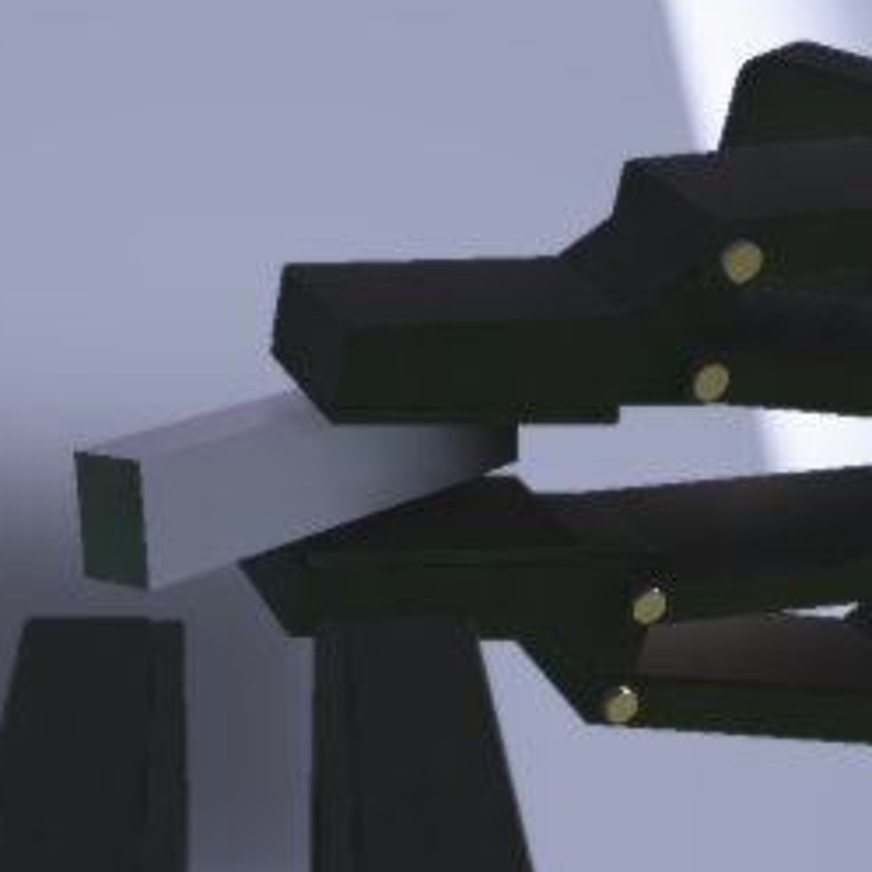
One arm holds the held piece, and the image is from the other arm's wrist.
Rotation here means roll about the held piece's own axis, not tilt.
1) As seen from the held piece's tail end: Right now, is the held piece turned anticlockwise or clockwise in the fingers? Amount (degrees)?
clockwise, 16°

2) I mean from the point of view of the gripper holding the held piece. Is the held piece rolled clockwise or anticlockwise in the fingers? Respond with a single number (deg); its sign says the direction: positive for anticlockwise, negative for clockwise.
-16

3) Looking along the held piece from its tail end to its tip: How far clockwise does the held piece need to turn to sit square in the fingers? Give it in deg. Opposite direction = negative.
-16

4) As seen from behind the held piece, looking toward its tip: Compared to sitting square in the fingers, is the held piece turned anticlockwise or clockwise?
clockwise
